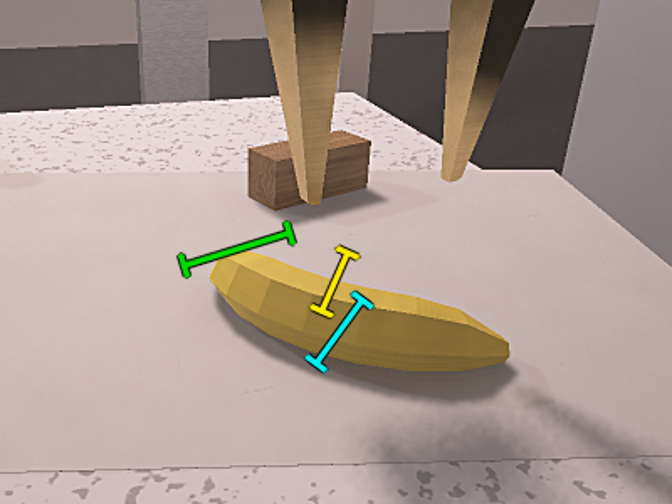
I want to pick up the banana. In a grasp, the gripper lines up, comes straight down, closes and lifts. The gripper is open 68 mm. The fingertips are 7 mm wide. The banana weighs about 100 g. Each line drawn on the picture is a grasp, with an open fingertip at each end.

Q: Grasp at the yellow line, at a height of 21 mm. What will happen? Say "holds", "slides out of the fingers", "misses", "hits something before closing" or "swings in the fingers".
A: hits something before closing
